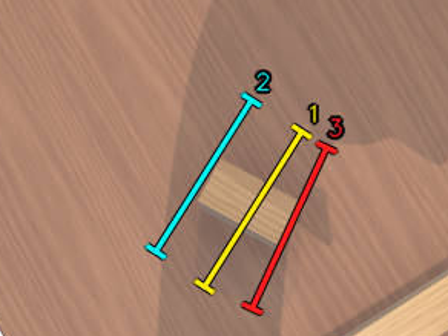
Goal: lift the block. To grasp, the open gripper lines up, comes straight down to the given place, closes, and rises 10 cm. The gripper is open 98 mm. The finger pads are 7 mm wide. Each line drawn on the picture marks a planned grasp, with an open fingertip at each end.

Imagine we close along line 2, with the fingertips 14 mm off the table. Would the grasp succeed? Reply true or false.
false
